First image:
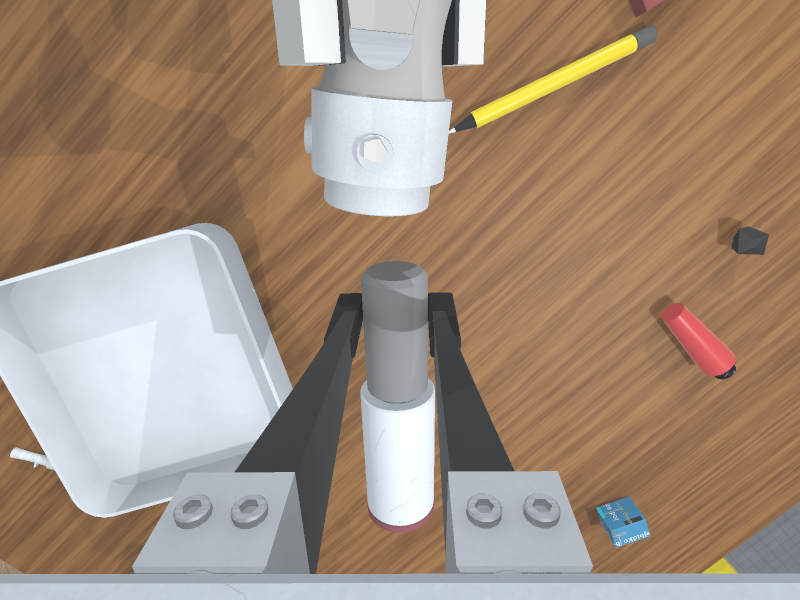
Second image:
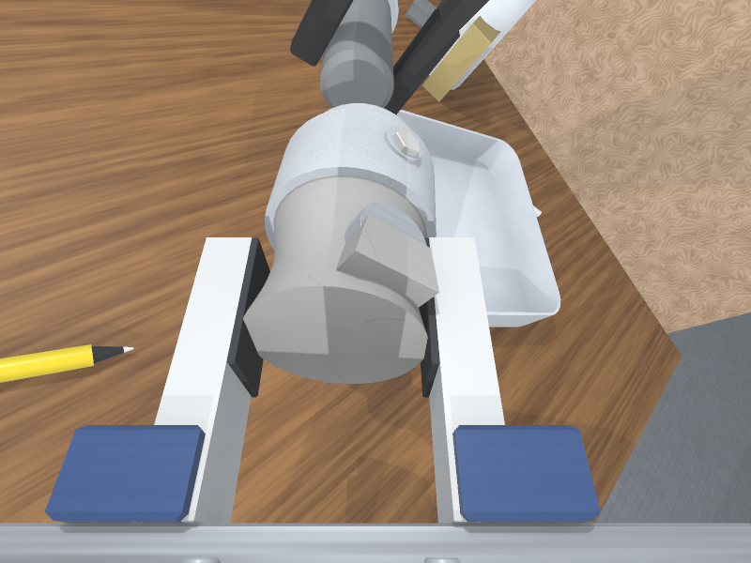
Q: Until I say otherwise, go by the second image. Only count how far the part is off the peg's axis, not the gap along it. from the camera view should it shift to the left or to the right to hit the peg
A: to the left
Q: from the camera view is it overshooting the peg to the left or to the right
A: to the right
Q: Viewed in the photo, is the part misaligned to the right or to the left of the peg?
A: Right
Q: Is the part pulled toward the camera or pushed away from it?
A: pushed
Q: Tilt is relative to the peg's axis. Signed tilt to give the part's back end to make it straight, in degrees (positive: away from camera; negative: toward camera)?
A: +4.6°
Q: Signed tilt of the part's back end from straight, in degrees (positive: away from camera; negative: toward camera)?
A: -4.6°
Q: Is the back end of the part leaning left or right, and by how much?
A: Left, 4.0°
